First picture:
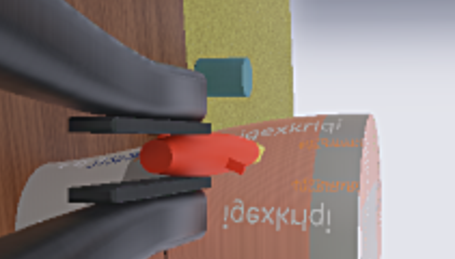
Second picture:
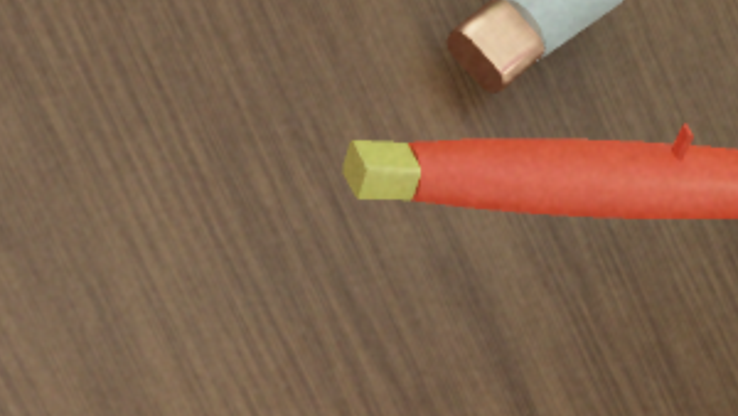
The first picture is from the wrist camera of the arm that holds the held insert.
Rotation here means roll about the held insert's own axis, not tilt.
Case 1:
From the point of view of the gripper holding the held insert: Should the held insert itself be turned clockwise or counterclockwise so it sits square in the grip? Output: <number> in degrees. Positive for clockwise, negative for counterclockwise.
-24

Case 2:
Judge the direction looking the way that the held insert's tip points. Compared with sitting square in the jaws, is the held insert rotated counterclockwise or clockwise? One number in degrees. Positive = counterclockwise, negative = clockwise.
-24

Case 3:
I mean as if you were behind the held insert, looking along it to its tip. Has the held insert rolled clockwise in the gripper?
Yes

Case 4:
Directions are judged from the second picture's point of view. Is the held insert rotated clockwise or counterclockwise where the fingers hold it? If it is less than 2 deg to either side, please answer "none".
Counterclockwise
